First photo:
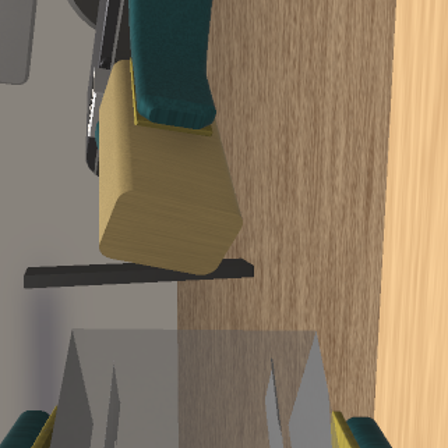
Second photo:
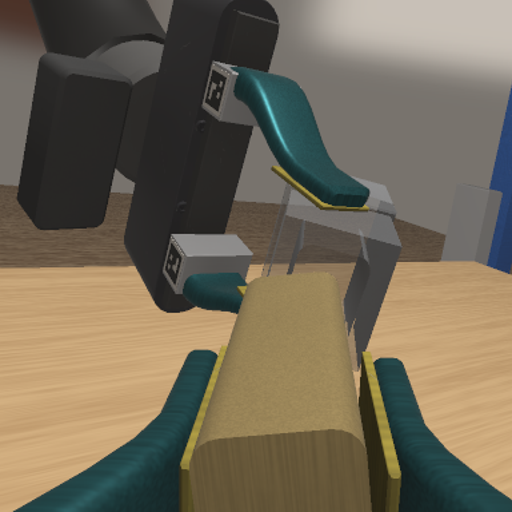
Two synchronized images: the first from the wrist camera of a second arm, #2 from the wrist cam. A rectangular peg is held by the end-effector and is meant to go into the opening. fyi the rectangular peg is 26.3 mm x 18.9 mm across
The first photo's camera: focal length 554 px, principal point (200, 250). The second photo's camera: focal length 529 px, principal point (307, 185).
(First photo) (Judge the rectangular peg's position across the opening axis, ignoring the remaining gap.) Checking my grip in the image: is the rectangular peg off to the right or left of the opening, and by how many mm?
Left, 4.6 mm
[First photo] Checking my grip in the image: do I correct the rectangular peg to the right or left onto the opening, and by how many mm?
Right, 4.6 mm
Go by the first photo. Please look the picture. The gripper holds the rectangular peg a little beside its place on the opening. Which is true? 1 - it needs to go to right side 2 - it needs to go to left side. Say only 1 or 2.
1
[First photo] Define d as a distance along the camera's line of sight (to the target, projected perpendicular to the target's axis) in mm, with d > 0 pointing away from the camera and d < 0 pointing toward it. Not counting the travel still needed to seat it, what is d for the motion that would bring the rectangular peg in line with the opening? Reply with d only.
7.1
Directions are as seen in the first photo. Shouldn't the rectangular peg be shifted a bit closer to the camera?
No
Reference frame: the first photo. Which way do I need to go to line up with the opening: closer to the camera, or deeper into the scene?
Deeper into the scene.
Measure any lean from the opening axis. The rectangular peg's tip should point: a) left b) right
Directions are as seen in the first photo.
a
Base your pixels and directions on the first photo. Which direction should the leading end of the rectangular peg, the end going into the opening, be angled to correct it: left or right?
left
